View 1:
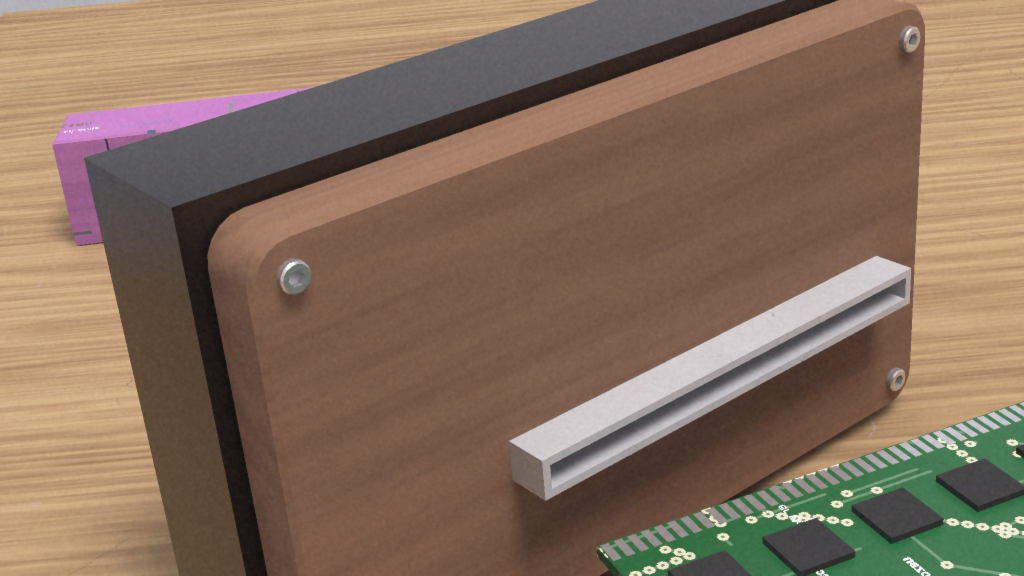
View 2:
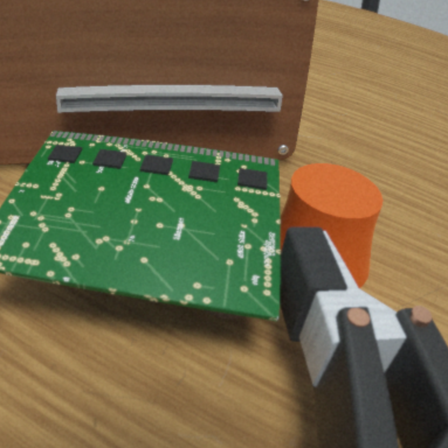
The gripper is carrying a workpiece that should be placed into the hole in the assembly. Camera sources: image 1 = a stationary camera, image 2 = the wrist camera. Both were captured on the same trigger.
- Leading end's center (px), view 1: (827, 471)
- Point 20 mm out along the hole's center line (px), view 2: (176, 127)
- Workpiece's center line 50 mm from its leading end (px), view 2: (127, 249)

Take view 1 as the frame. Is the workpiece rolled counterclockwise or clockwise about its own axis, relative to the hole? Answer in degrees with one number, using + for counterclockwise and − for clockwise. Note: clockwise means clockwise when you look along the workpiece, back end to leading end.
-1
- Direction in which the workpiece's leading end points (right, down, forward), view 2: [0.23, -0.68, 0.69]
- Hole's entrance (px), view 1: (745, 373)
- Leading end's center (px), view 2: (163, 144)
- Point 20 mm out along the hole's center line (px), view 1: (853, 423)
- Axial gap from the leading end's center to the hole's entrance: 18.9 mm
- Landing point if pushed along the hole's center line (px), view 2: (159, 118)

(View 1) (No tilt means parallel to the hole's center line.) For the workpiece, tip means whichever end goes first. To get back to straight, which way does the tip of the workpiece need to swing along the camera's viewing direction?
Toward the camera

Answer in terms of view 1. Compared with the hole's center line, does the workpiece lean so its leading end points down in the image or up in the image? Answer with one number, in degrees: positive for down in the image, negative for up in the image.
-9

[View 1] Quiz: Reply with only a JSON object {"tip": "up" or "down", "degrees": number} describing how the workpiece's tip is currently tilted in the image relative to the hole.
{"tip": "up", "degrees": 9}
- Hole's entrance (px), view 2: (171, 101)
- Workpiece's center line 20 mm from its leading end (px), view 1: (923, 548)
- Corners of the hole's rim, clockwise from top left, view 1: (550, 465), (906, 277), (905, 298), (552, 489)
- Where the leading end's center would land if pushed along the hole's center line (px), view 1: (727, 421)

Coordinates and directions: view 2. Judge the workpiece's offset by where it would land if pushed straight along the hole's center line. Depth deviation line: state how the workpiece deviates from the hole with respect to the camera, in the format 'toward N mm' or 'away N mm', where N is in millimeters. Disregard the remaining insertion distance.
away 5.8 mm

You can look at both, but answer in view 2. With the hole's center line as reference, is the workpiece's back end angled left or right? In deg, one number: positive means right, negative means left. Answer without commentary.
-13

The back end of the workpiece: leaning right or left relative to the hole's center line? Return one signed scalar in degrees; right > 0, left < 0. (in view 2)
-13
